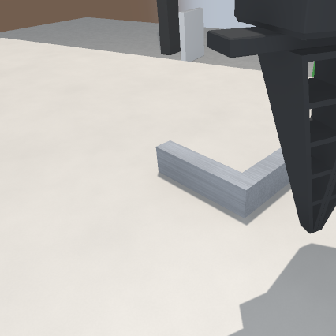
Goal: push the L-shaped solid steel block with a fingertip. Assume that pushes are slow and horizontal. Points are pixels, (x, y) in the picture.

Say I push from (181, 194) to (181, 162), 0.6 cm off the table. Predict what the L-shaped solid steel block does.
It slides, and turns clockwise by about 20° (seen from above).
